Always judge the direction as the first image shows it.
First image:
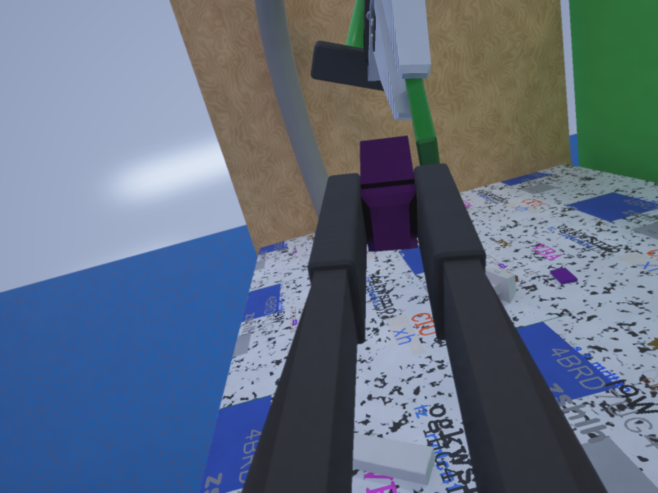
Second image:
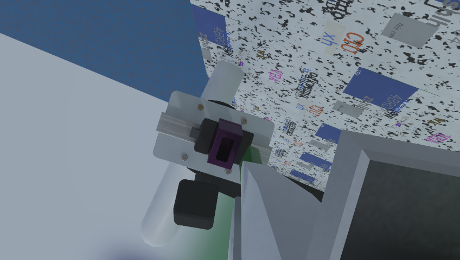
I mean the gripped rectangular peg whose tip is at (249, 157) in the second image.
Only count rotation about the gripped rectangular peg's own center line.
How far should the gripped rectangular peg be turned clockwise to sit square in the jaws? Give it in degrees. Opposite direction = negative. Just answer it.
14.3
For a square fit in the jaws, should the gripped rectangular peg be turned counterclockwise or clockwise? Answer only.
clockwise
